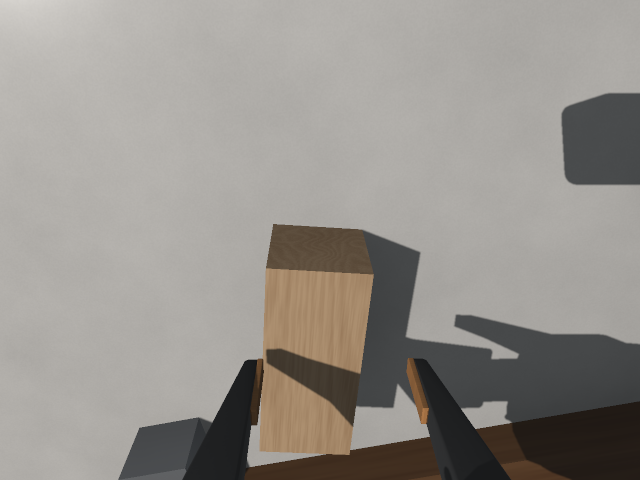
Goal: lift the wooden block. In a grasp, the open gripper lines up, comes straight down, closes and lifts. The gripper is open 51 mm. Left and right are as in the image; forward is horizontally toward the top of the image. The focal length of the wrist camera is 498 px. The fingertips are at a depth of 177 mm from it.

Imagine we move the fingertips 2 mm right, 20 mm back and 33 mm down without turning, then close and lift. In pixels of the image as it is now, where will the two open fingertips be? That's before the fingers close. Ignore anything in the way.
(277, 352) and (395, 352)

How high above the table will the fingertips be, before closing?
16 mm

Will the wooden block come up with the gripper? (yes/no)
no
